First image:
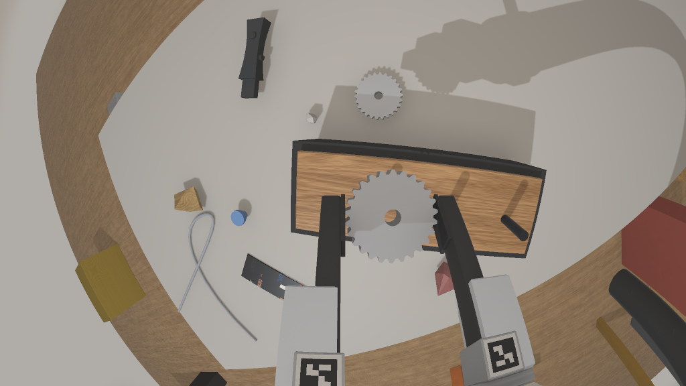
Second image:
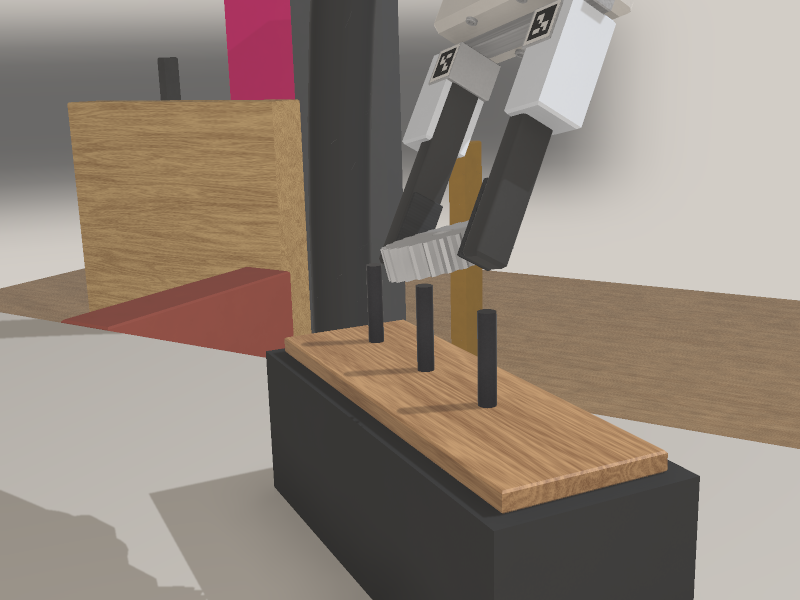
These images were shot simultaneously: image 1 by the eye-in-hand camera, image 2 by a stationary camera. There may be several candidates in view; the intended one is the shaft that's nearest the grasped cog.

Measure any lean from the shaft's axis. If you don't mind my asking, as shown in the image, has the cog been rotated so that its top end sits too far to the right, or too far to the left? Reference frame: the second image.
Its top end sits 14.0° too far to the left.
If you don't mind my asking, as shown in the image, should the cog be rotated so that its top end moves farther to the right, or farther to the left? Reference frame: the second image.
Its top end should move 14.0° farther to the right.
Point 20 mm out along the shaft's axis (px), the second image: (486, 260)
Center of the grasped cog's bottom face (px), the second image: (451, 264)
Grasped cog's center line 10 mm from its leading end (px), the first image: (391, 216)
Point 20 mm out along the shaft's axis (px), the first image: (374, 232)
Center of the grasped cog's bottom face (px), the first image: (388, 214)
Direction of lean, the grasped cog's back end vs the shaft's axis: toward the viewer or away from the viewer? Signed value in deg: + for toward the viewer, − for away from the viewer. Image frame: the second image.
-4.3
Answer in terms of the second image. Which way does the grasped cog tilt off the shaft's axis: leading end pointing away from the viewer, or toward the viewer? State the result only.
Toward
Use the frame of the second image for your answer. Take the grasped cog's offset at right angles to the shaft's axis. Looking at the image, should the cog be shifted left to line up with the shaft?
No
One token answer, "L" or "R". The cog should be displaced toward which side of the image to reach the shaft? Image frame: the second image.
R
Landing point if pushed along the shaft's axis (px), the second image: (451, 311)
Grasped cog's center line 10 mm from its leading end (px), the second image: (444, 238)
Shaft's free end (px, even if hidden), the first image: (376, 221)
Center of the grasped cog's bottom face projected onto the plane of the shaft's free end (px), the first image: (389, 205)
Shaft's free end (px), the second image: (486, 311)
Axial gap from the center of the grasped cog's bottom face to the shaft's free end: 18.7 mm
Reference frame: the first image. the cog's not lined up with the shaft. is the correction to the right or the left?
to the left
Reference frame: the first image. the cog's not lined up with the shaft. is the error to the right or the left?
to the right
